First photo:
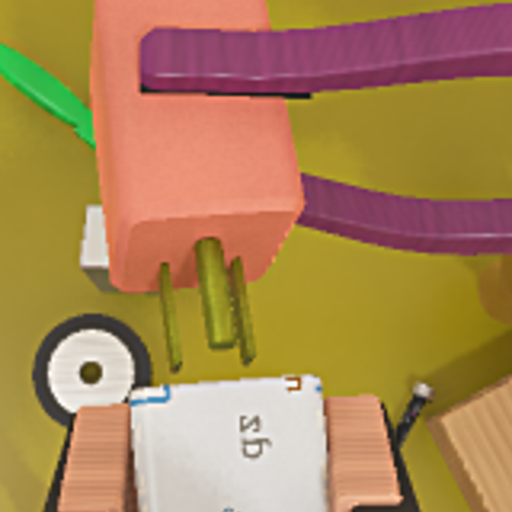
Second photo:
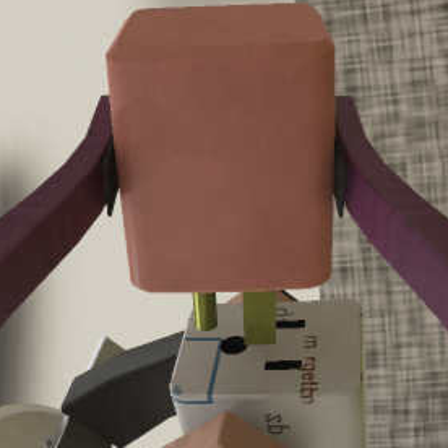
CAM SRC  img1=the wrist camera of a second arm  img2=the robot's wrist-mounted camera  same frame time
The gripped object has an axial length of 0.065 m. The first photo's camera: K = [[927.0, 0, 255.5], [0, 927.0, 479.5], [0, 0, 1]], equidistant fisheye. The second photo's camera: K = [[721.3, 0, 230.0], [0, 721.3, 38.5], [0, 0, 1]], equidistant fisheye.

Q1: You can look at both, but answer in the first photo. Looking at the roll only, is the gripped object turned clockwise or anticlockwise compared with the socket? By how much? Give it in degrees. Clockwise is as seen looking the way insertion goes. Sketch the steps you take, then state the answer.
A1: Across its tip, its midline runs from (175, 361) to (259, 353)
Matched to the socket, that would run from (175, 363) to (260, 351)
So it's rolled about 8° anticlockwise
Final answer: anticlockwise, 8°
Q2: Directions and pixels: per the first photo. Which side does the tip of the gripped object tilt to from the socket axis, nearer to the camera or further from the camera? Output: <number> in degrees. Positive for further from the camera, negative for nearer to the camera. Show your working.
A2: Tip at (217, 357)
30 mm back along its center line: (193, 194)
If it were straight, that would be at (204, 187)
The difference has a component of 5.3 px further from the camera
At about 1.89 px/mm, that's 5.3 / 1.89 = 2.8 mm
Its back end leans asin(2.8 / 30) = 5° that way, so its tip points nearer to the camera
Final answer: -5
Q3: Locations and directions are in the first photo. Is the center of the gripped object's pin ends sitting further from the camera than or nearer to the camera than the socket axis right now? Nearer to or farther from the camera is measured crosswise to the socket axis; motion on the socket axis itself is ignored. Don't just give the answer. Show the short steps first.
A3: The first photo: tip at (217, 357), socket at (221, 394)
The second photo: tip at (234, 325), socket at (261, 344)
Let g be the gap along the axis, d the offset away from the first photo's camera, and s the offset to the right in the first photo
s ≈ 0.0 mm
In the first photo it looks 6.2 mm out along the axis: 0.99 g - 0.12 d = 6.2
In the second photo it looks -4.8 mm across the axis (right is positive): 0.97 d - 0.25 s = -4.8
Solving: g = 5.7 mm, d = -4.9 mm
Final answer: nearer
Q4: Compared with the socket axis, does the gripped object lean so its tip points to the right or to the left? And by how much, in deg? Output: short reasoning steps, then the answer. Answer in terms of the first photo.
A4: Tip at (217, 357)
30 mm back along its center line: (193, 194)
If it were straight, that would be at (204, 187)
The difference has a component of 11.0 px to the left
At about 5.79 px/mm, that's 11.0 / 5.79 = 1.9 mm
Its back end leans asin(1.9 / 30) = 4° that way, so its tip points to the right
Final answer: right, 4°
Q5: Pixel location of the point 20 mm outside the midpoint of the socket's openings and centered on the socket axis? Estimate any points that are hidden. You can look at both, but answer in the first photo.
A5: (211, 281)
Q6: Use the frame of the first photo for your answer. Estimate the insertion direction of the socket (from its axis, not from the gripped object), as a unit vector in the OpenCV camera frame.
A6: [0.09, 1.00, -0.02]
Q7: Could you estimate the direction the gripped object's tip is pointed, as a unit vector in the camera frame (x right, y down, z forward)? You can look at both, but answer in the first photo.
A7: [0.15, 0.98, -0.11]
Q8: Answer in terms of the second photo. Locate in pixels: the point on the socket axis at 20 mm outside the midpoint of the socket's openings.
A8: (249, 272)
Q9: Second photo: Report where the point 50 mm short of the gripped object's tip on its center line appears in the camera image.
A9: (224, 103)
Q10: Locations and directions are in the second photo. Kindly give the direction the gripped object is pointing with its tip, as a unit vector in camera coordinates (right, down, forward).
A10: [0.04, 0.96, 0.28]
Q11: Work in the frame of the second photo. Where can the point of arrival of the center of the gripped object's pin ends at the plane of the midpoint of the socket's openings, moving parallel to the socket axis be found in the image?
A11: (238, 344)
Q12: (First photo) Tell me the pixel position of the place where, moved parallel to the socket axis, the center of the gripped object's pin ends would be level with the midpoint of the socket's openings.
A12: (220, 391)
